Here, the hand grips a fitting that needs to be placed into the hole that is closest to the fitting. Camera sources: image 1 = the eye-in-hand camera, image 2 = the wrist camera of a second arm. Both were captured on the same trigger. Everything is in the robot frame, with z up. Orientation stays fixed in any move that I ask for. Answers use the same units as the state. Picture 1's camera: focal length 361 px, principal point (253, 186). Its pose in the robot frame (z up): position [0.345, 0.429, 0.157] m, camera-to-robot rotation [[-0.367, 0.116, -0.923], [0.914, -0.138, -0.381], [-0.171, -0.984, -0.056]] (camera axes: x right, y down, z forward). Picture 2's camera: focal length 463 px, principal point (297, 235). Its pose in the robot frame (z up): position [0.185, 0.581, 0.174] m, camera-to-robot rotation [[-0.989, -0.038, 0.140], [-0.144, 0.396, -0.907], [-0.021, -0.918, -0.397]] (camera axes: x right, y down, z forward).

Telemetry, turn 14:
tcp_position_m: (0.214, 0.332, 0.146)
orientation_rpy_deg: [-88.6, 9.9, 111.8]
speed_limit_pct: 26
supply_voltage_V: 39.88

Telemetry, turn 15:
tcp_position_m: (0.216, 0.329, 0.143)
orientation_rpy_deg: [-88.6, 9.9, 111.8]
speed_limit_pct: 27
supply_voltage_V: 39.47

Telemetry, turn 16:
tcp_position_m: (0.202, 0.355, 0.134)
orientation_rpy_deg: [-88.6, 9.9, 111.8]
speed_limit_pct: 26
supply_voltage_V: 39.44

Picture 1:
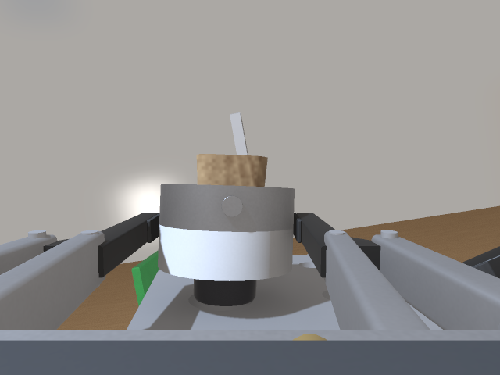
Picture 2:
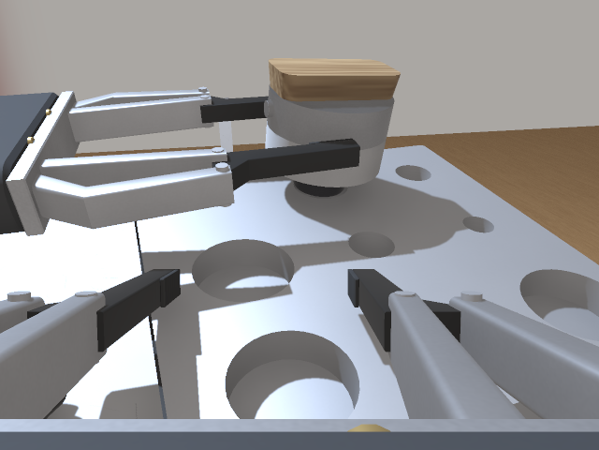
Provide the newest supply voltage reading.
39.44 V

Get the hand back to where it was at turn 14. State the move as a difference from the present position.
(0.012, -0.023, 0.012)

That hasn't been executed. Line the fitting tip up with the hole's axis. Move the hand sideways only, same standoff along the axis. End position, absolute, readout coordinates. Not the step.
(0.201, 0.353, 0.134)
